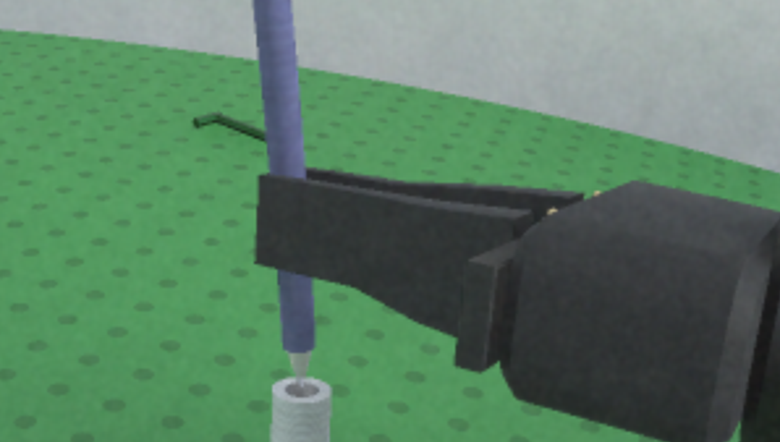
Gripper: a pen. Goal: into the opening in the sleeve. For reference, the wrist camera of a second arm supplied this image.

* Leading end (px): [301, 385]
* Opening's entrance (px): [301, 389]
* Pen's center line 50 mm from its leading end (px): [290, 205]
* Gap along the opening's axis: 1.1 mm
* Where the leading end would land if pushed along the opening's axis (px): [301, 389]

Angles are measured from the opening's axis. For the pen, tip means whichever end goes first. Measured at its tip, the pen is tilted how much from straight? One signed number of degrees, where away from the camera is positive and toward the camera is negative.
+6°

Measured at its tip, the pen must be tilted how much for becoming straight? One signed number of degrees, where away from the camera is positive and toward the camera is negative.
-6°

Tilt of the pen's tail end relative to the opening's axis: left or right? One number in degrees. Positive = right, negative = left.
-4

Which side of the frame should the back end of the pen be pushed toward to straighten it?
Right
